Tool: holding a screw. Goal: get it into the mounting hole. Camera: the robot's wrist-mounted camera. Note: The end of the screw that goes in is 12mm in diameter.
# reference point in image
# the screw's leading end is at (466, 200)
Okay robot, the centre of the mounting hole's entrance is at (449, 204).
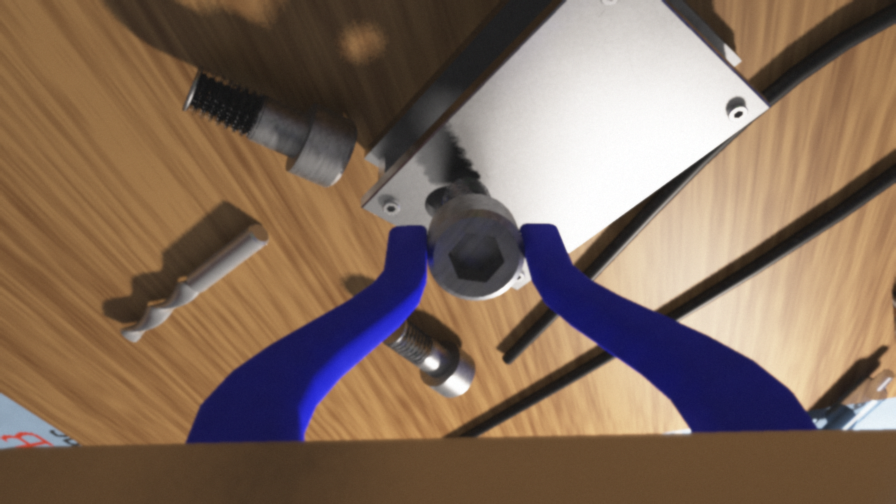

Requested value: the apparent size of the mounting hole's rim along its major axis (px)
50

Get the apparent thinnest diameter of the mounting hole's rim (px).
36

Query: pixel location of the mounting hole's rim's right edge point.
(474, 202)

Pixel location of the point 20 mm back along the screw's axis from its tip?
(471, 226)

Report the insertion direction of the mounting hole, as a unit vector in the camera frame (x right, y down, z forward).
[-0.04, -0.74, 0.67]

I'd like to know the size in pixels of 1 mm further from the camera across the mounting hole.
2.9

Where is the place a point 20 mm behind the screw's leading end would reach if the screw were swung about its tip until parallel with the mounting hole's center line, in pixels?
(472, 261)

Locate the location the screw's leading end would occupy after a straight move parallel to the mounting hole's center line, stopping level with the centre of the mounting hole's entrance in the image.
(466, 192)

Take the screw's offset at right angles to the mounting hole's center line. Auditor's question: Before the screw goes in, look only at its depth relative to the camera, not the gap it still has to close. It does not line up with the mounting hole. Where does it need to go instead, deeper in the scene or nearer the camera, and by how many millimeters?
Deeper in the scene, 3.4 mm

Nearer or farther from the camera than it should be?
nearer

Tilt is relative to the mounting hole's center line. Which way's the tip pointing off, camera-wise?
Away from the camera.
